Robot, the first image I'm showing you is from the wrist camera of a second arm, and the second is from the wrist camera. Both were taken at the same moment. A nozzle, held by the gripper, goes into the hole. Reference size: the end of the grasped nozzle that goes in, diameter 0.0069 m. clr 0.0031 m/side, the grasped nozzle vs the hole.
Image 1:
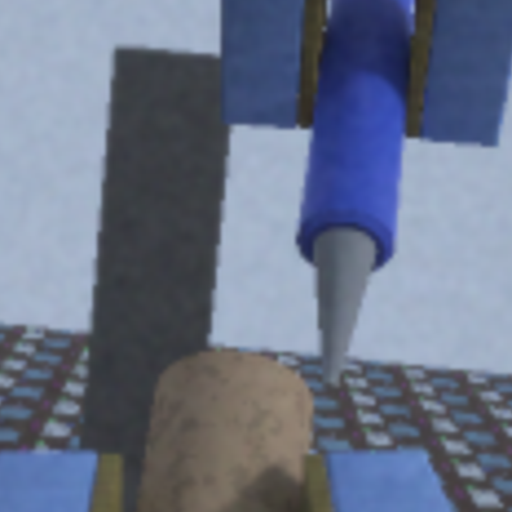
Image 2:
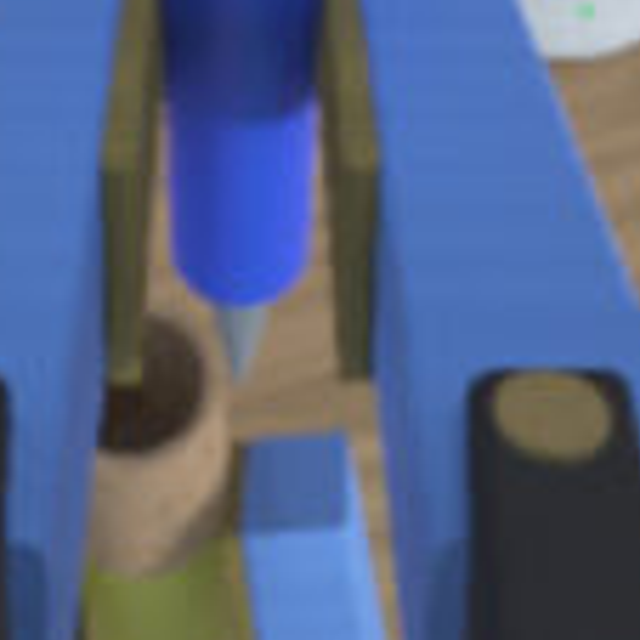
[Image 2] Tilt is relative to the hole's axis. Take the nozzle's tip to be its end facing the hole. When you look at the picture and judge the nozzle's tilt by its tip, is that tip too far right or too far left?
The tip is too far left.

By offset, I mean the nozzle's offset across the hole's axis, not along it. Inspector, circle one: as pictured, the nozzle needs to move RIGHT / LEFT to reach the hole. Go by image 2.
Left

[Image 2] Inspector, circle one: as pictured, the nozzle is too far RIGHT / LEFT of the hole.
Right

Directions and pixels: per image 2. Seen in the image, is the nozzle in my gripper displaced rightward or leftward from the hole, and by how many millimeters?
Rightward, 9.3 mm

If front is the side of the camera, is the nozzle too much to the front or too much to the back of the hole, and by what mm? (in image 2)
Too much to the front, 1.7 mm.

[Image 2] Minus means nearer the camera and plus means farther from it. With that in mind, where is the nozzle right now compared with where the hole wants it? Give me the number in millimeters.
-1.7 mm
